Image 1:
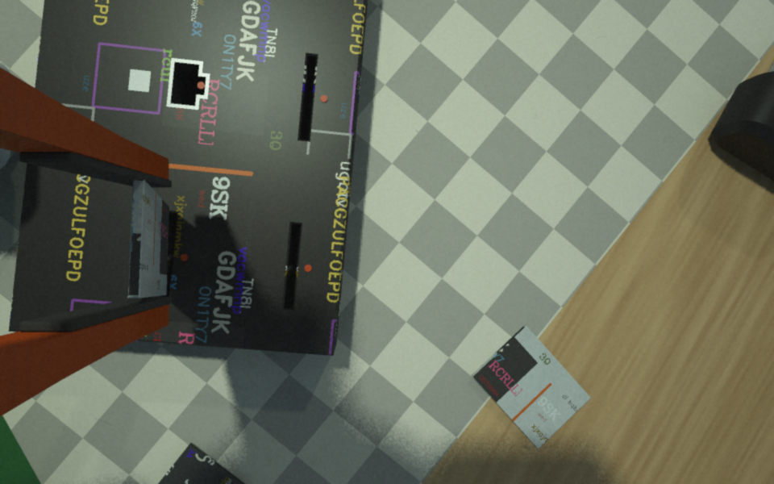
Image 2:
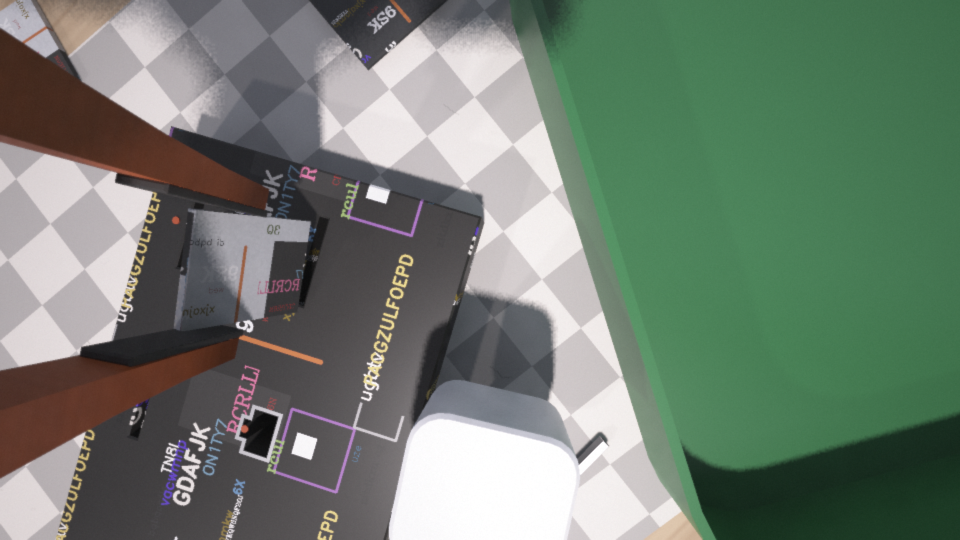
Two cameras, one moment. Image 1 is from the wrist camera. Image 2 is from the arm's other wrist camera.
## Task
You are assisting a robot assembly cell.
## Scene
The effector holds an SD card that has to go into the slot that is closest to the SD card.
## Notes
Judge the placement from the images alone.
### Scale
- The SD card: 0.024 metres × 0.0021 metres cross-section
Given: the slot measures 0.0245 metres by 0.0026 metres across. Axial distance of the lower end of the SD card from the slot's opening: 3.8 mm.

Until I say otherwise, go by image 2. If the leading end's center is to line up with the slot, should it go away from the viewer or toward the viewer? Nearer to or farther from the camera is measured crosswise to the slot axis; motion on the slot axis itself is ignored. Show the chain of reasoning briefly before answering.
Image 2: leading end at [301, 266], slot at [310, 261]
Image 1: leading end at [163, 250], slot at [167, 256]
Let g be the gap along the axis, d the offset away from image 2's camera, and s the offset downward in image 2
s ≈ 1.5 mm
In image 2 it looks 2.3 mm out along the axis: 0.41 g + 0.91 d - 0.01 s = 2.3
In image 1 it looks 1.0 mm out along the axis: 0.4 g - 0.9 d + 0.13 s = 1.0
Solving: g = 3.8 mm, d = 0.8 mm
=> Toward

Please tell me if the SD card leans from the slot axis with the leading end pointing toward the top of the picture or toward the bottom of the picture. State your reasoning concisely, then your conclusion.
Leading end at [301, 266]
30 mm back along its center line: [193, 270]
If it were straight, that would be at [230, 266]
The difference has a component of 4.7 px toward the bottom of the picture
At about 5.11 px/mm, that's 4.7 / 5.11 = 0.9 mm
Its back end leans asin(0.9 / 30) = 2° that way, so its leading end points toward the top of the picture
=> Up

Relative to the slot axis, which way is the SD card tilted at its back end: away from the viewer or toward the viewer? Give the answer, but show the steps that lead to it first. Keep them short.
Leading end at [301, 266]
30 mm back along its center line: [193, 270]
If it were straight, that would be at [230, 266]
The difference has a component of 40.7 px away from the viewer
At about 4.93 px/mm, that's 40.7 / 4.93 = 8.3 mm
Its back end leans asin(8.3 / 30) = 16° that way, so its leading end points toward the viewer
=> Away

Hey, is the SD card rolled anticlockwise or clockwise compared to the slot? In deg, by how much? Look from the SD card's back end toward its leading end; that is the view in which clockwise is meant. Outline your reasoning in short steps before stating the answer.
Across its leading end, its midline runs from [294, 311] to [307, 221]
Matched to the slot, that would run from [291, 310] to [311, 222]
So it's rolled about 5° anticlockwise
=> 5° anticlockwise

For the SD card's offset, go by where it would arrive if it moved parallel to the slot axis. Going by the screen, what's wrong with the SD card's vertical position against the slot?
It's low

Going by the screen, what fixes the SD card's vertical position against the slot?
Bring it higher
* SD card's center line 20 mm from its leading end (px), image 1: [148, 243]
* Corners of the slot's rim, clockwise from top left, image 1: [167, 212], [176, 212], [168, 300], [158, 299]
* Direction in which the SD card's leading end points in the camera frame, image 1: [-0.32, 0.10, 0.94]
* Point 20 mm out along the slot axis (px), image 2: [271, 260]
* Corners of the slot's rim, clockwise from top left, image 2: [318, 216], [328, 218], [302, 306], [293, 303]
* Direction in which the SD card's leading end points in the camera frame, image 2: [0.33, -0.03, 0.94]
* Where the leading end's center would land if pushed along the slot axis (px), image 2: [307, 266]
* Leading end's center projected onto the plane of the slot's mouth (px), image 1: [169, 250]

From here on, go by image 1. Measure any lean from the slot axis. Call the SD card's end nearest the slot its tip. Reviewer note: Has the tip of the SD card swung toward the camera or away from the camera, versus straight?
The tip has swung 16° away from the camera.

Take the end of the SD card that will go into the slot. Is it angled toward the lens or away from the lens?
Away from the lens
